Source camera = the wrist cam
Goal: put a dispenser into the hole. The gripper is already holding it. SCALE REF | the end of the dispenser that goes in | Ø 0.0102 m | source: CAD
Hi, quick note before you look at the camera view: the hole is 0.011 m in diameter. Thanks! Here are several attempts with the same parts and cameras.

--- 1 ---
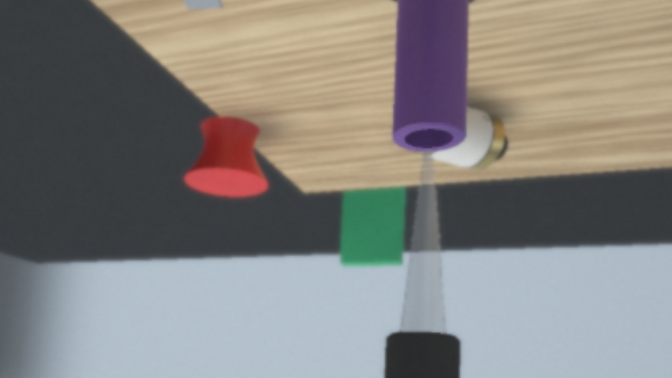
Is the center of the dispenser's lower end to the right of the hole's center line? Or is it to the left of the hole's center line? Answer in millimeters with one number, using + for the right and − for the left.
0.0

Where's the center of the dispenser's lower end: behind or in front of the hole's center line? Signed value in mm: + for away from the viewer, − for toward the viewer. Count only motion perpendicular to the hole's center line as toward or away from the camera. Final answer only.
0.0

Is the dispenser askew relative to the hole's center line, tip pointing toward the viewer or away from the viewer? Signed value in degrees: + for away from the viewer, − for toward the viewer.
0

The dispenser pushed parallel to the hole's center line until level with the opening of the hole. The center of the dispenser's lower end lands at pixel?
(428, 138)

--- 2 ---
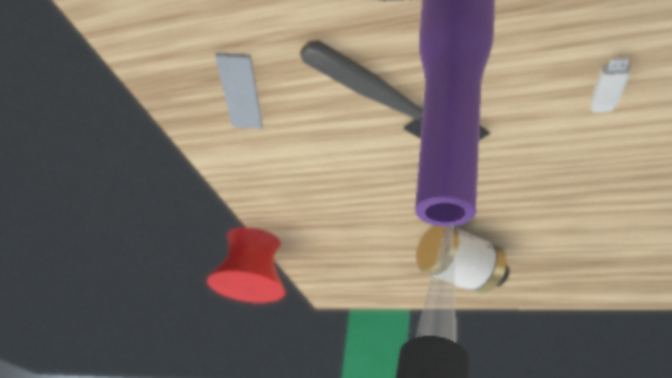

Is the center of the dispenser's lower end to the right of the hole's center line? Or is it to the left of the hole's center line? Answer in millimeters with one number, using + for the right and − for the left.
1.4

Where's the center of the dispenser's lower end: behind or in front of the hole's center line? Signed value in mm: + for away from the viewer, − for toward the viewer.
-0.2

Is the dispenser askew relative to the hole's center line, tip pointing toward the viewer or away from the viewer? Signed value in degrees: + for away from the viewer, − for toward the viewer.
17

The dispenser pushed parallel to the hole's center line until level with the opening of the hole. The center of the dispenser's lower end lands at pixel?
(450, 212)

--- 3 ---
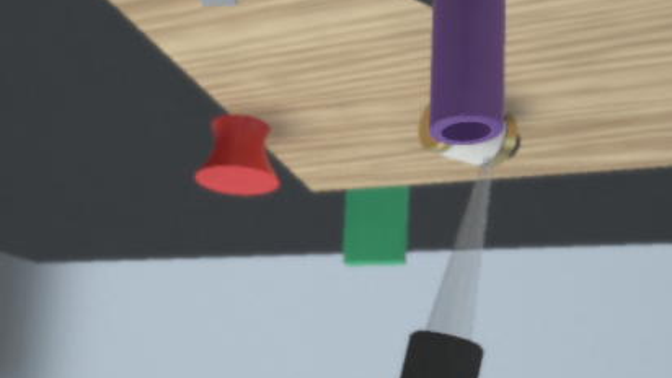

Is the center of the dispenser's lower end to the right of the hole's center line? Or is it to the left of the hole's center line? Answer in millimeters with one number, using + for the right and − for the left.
5.1

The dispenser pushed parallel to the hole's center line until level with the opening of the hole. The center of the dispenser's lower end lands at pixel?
(489, 132)

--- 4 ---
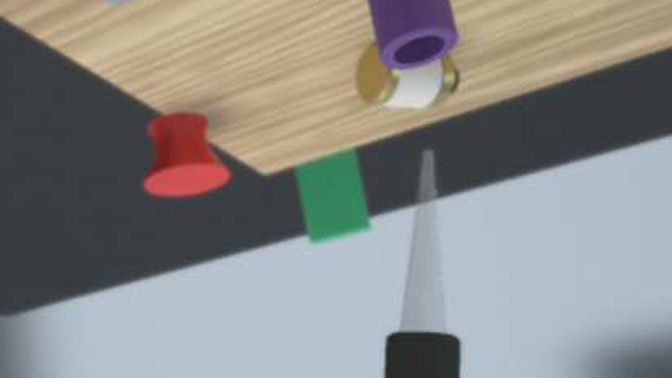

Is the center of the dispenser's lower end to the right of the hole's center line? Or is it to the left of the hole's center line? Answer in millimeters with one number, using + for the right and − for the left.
-2.7

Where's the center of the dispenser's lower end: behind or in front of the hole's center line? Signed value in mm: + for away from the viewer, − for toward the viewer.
13.5

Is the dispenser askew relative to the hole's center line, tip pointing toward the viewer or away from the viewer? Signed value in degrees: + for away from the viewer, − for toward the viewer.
5

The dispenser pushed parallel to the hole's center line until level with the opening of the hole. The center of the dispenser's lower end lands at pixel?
(412, 79)

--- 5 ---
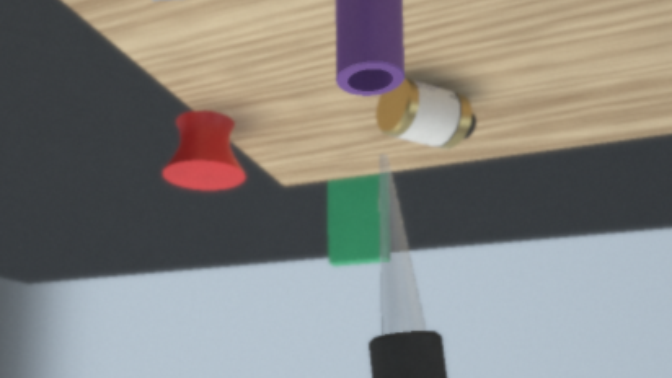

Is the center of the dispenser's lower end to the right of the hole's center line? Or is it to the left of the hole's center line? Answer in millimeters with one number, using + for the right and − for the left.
2.7

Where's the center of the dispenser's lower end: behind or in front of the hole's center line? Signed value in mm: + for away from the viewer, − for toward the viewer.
-2.9

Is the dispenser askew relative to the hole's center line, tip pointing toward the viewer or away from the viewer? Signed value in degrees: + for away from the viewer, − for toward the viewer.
0

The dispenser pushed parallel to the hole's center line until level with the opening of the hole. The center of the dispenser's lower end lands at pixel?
(381, 73)

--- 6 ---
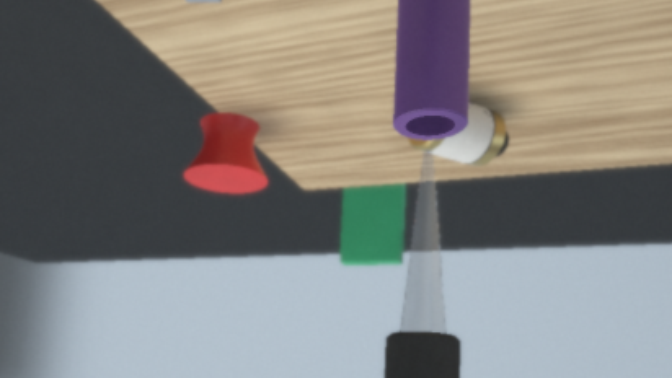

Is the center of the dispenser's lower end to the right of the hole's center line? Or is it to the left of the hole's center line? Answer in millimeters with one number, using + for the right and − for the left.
-0.2

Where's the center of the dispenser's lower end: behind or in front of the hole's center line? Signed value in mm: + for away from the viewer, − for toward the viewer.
2.3

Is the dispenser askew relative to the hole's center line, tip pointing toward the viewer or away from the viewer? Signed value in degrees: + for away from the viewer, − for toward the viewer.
0

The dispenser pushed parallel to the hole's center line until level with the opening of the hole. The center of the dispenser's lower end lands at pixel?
(428, 130)

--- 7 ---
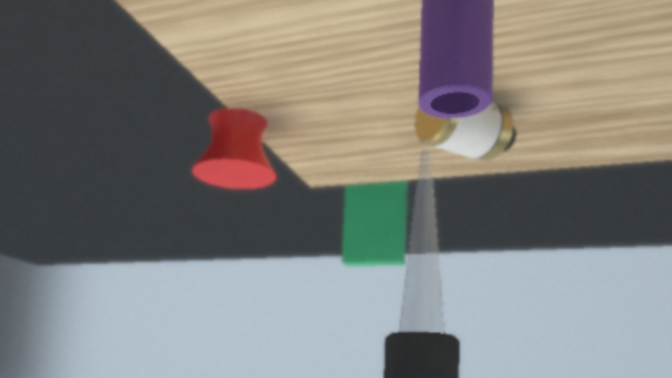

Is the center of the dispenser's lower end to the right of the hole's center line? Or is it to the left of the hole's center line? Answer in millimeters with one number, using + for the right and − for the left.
-6.3

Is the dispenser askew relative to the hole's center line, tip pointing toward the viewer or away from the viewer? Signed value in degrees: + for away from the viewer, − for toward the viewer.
-1

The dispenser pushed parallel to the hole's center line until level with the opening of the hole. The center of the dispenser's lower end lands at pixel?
(427, 102)
